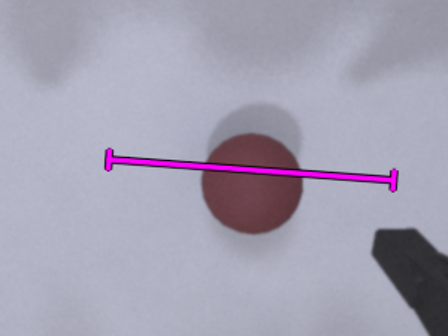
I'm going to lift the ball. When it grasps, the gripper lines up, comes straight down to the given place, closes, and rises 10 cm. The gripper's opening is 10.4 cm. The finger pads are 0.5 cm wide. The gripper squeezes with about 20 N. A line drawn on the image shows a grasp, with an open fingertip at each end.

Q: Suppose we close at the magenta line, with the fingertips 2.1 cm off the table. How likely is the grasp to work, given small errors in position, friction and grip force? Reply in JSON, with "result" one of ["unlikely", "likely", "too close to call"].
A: {"result": "likely"}
